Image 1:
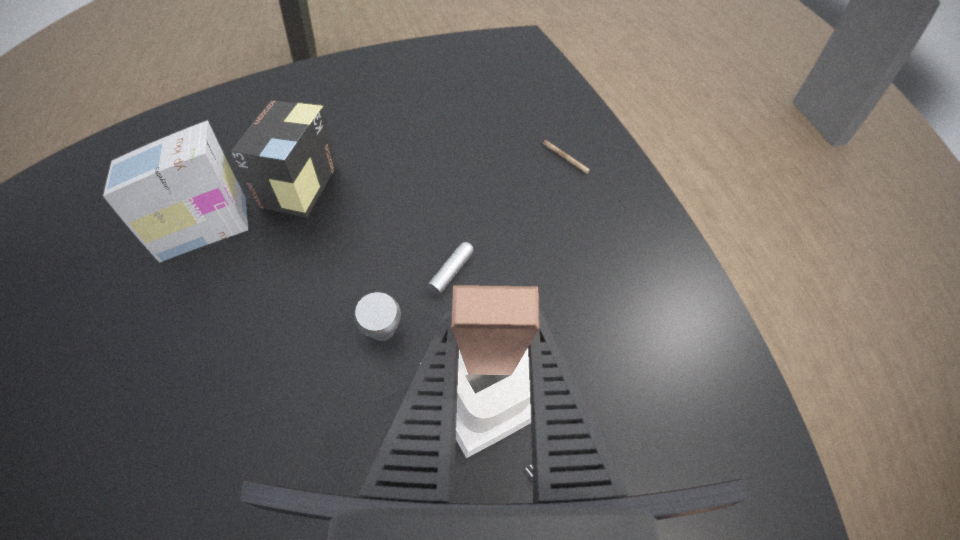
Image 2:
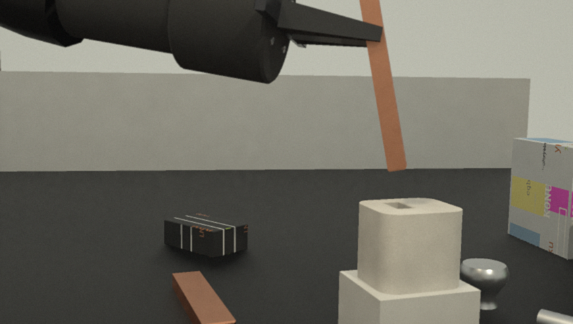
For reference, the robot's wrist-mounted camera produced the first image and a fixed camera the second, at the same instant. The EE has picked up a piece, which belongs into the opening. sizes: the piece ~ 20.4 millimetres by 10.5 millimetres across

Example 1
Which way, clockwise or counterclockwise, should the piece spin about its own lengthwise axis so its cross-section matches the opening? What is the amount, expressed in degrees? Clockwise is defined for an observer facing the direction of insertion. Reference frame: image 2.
counterclockwise, 30°
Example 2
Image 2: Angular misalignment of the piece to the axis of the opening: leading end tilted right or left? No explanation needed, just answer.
right
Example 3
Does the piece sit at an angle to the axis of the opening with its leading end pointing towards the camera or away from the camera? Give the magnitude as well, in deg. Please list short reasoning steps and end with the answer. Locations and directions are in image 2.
If it were straight, the piece would be seen about 82° from end-on
It's seen about 87° from end-on
Its tail end leans 87 - 82 = 5° away from the camera, so its leading end points towards the camera
=> towards, 5°
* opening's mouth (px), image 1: x=487, y=375
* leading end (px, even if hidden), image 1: x=490, y=364
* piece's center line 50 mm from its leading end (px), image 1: x=491, y=346
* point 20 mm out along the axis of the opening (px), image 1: x=491, y=362
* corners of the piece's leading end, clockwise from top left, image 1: x=470, y=354, x=509, y=355, x=509, y=373, x=470, y=372
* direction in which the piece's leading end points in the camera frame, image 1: [0.01, 0.34, 0.94]
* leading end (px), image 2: x=397, y=169
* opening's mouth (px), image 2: x=398, y=204
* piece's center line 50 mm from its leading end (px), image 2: x=383, y=85
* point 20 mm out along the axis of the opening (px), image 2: x=399, y=171
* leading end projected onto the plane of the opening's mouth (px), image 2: x=396, y=204
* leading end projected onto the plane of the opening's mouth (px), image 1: x=486, y=376
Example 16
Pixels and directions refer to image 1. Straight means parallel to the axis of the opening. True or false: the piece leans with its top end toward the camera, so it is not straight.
True
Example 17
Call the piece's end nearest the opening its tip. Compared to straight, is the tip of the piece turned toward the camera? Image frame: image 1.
No
